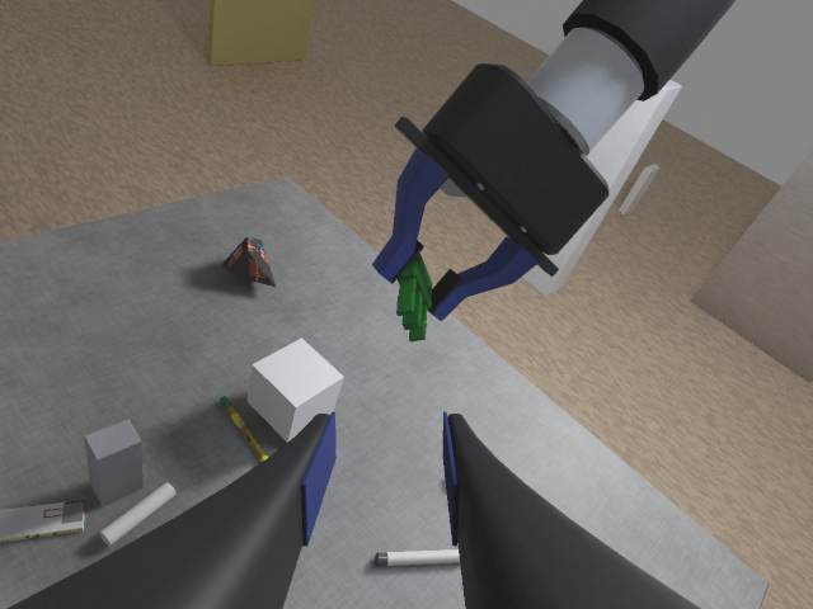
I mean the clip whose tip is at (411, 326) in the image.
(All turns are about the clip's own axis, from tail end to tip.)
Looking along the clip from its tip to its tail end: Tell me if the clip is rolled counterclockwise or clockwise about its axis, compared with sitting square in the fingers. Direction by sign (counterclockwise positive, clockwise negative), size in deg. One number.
-25
